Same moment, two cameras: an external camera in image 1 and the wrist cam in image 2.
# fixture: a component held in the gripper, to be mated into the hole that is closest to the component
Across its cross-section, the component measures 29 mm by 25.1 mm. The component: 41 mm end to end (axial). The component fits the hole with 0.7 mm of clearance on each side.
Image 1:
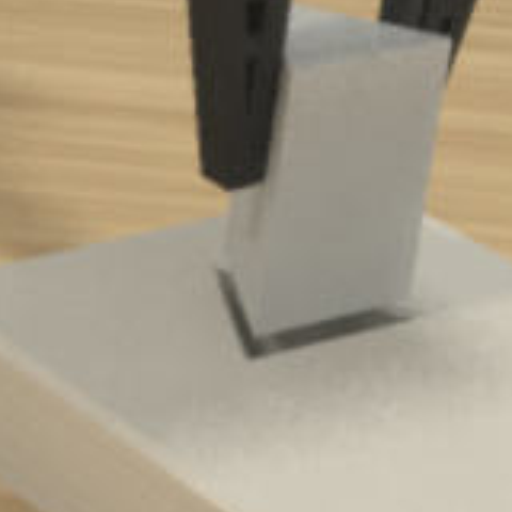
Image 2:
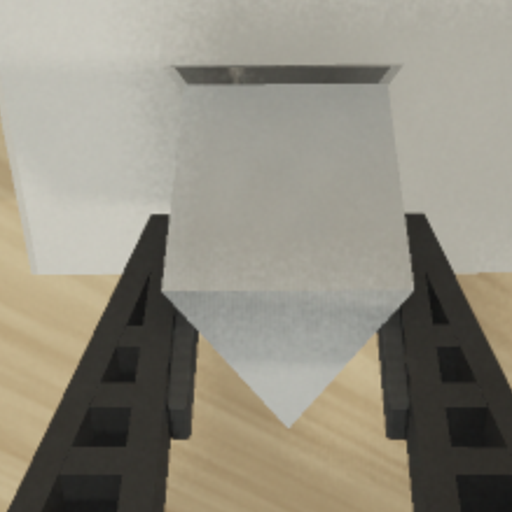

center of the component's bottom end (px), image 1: (295, 295)
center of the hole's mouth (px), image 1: (294, 310)
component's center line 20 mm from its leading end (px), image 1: (313, 172)
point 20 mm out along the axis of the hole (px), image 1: (313, 187)
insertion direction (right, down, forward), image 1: [-0.01, 0.88, 0.47]
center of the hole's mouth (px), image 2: (283, 121)
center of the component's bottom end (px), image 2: (285, 130)
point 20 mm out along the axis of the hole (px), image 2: (283, 208)
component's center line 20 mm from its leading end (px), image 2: (286, 221)
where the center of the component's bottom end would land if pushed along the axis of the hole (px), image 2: (285, 120)
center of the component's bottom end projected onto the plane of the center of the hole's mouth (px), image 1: (293, 310)
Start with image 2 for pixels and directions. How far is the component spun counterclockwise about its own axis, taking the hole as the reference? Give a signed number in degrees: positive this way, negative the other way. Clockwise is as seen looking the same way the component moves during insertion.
0
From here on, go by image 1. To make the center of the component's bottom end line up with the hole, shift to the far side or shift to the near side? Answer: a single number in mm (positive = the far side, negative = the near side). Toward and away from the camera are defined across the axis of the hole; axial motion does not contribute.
0.4
